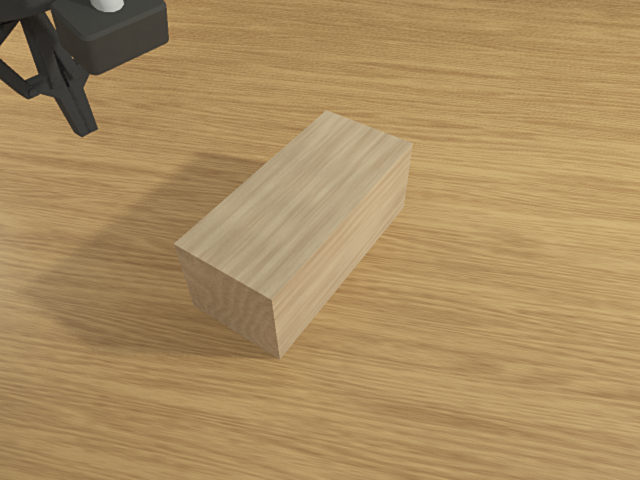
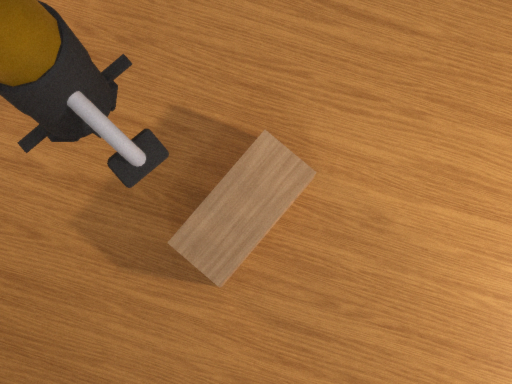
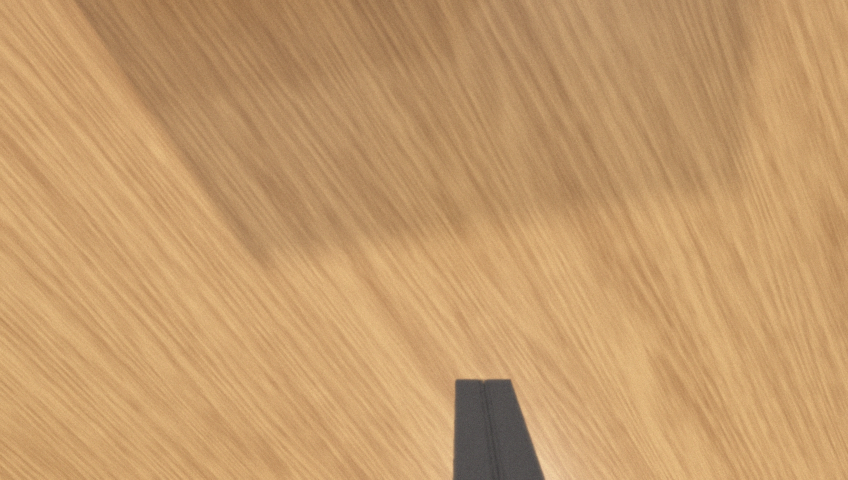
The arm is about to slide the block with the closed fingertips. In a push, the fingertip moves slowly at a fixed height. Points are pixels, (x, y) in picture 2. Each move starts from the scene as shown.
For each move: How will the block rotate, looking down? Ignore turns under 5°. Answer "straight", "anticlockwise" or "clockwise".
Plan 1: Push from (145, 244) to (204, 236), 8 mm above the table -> anticlockwise
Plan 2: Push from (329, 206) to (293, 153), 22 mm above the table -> anticlockwise
